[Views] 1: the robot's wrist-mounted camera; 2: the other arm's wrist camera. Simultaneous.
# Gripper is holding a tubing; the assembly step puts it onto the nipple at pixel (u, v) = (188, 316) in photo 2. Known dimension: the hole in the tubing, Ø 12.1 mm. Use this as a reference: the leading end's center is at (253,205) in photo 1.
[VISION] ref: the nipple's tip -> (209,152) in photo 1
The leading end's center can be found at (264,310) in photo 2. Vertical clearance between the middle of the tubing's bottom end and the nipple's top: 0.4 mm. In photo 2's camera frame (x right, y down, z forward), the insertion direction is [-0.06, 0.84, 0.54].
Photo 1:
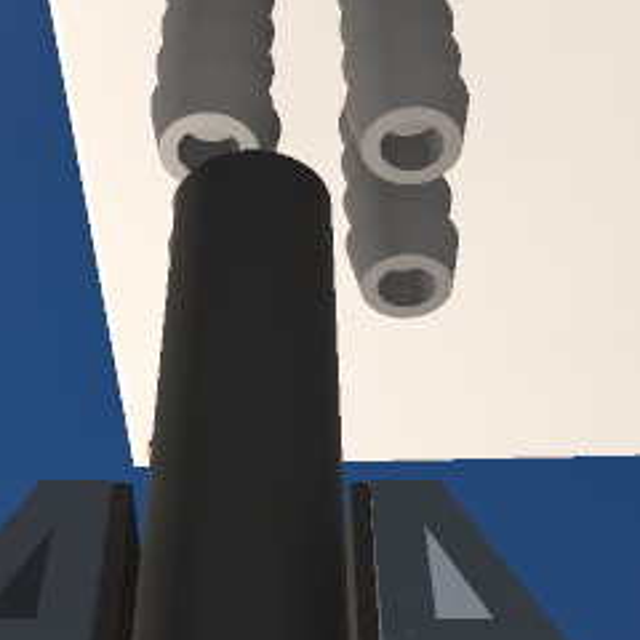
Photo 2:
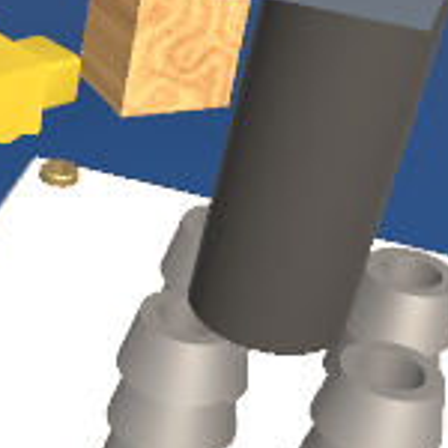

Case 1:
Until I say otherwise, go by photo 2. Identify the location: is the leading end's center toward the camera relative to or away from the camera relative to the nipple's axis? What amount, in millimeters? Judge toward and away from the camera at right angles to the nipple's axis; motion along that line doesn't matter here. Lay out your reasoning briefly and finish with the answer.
Photo 2: leading end at (264,310), nipple at (188,316)
Photo 1: leading end at (253,205), nipple at (209,152)
Let g be the gap along the axis, d the offset away from photo 2's camera, and s the offset to the right in photo 2
s ≈ 6.6 mm
In photo 2 it looks 2.0 mm out along the axis: 0.84 g + 0.54 d - 0.01 s = 2.0
In photo 1 it looks 4.5 mm across the axis (right is positive): 0.98 d + 0.2 s = 4.5
Solving: g = 0.4 mm, d = 3.2 mm
Answer: 3.2 mm away

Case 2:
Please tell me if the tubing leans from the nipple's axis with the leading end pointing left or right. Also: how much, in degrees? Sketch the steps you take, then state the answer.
Leading end at (264,310)
20 mm back along its center line: (319,121)
If it were straight, that would be at (312,119)
The difference has a component of 7.4 px right
At about 12.05 px/mm, that's 7.4 / 12.05 = 0.6 mm
Its rear end leans asin(0.6 / 20) = 2° that way, so its leading end points left
Answer: 2 degrees left
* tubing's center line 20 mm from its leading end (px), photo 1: (248,381)
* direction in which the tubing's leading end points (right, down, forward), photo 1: [0.00, -0.63, 0.77]
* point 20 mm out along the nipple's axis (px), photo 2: (230,123)
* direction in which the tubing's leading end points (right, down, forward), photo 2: [-0.08, 0.83, 0.55]
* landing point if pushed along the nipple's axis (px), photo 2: (264,313)
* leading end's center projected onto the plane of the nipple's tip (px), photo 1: (253,202)

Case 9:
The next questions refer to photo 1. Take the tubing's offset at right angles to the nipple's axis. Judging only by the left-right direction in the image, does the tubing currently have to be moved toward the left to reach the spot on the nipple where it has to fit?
Yes
